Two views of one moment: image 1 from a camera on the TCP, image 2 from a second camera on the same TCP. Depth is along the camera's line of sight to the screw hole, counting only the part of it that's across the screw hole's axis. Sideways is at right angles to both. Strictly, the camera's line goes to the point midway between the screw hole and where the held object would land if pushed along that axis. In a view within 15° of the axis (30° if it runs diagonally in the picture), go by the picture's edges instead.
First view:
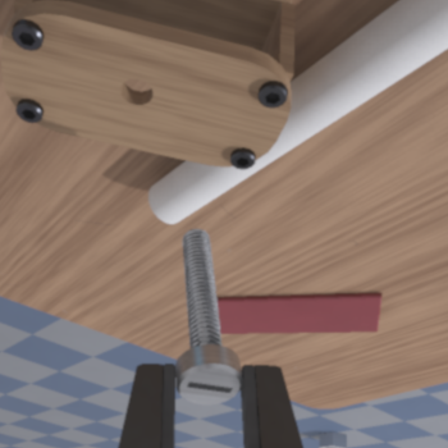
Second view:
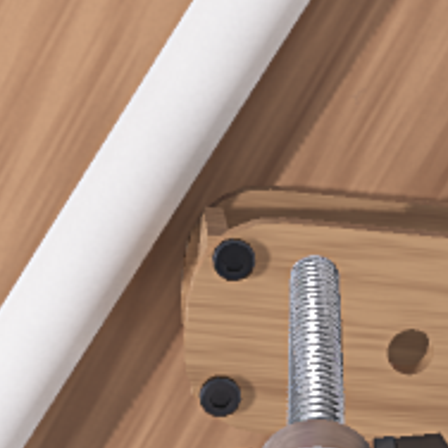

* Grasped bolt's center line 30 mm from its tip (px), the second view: (316, 434)

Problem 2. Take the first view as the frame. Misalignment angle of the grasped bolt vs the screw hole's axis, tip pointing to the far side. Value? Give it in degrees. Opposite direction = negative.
18
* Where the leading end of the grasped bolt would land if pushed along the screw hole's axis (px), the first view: (203, 159)
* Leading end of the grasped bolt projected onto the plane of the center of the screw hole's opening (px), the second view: (296, 235)
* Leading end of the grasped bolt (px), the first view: (196, 238)

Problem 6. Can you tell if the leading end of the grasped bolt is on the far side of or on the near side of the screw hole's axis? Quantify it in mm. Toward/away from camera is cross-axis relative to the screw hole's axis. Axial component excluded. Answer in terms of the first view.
Far side, 17.0 mm

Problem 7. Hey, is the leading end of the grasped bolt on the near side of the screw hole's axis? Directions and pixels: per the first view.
No

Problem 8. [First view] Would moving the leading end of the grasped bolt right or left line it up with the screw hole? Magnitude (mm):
Left, 16.2 mm

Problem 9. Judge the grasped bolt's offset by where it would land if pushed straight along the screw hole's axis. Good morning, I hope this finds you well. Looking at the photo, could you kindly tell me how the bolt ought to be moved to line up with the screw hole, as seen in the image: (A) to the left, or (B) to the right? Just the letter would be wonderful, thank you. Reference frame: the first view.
A
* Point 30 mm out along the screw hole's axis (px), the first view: (115, 213)
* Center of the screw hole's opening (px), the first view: (136, 92)

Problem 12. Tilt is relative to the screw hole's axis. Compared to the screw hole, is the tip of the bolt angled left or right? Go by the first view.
Left.

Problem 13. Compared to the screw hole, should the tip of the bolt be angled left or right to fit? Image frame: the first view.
Right.
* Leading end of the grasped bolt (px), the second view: (314, 274)
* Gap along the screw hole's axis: 21.7 mm
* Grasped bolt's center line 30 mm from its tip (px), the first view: (205, 345)
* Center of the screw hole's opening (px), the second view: (410, 352)

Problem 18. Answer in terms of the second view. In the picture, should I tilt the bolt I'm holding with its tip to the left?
Yes

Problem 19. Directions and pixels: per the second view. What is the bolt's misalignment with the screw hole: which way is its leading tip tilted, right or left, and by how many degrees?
Right, 14 degrees

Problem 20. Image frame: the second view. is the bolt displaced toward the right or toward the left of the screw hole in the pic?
toward the left

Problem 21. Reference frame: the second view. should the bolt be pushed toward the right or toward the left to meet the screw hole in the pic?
toward the right
